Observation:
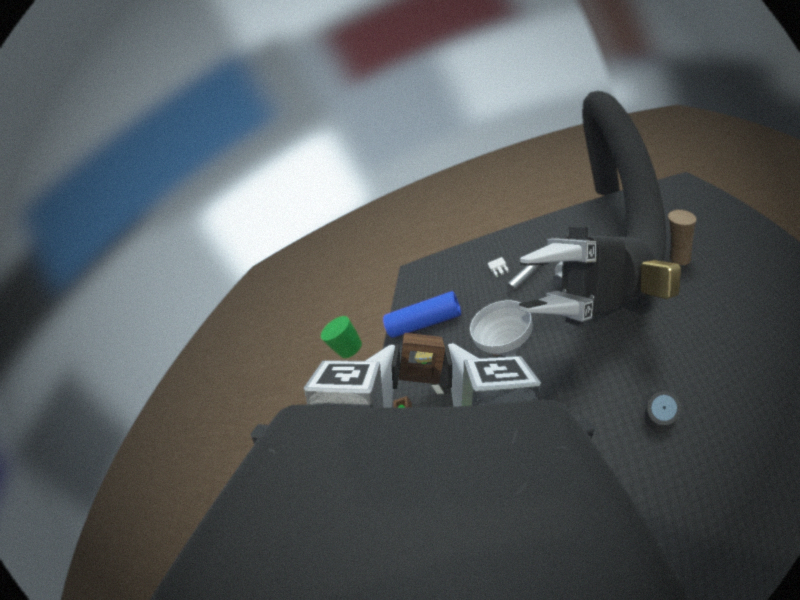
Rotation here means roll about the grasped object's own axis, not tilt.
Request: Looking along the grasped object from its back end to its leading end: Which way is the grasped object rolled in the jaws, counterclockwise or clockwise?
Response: clockwise
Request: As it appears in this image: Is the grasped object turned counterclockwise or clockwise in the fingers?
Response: clockwise
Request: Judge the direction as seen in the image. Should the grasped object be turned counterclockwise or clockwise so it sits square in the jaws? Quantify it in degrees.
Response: 9 degrees counterclockwise
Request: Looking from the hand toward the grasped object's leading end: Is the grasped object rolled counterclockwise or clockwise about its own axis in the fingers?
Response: clockwise
